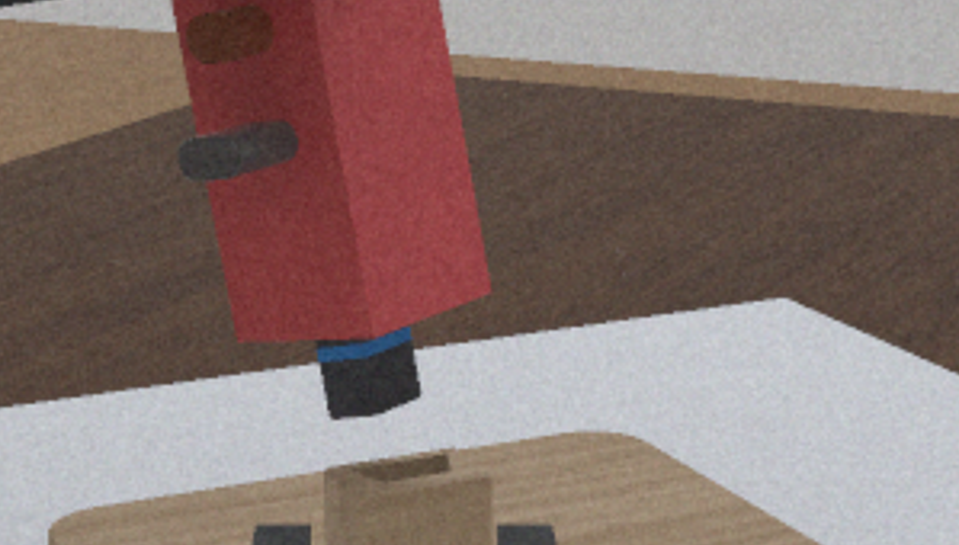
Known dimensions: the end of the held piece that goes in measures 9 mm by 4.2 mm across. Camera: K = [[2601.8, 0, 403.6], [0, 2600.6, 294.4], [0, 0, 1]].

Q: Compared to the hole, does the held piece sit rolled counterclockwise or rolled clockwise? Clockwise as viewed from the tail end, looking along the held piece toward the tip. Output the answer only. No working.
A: counterclockwise

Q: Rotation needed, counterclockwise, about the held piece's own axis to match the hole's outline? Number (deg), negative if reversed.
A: -27

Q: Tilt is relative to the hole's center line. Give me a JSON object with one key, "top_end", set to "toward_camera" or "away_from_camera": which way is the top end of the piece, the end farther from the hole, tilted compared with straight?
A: {"top_end": "away_from_camera"}

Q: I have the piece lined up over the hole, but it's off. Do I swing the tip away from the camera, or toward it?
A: Away from the camera.

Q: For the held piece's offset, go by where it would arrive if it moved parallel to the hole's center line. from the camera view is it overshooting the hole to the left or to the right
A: to the left

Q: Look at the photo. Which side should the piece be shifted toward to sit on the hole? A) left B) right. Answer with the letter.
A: B

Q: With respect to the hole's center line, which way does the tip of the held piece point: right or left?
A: right

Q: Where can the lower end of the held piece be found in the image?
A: (381, 406)

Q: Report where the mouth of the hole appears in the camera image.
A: (407, 469)

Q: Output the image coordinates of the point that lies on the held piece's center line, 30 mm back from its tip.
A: (318, 64)

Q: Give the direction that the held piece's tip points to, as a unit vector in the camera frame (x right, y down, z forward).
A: [0.18, 0.97, 0.16]

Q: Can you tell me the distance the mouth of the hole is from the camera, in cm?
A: 22.7 cm

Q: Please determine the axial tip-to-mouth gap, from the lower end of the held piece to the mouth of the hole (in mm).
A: 6 mm

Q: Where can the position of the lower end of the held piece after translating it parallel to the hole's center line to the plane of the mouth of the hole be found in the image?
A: (383, 470)

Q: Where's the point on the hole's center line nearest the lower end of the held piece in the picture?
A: (406, 405)
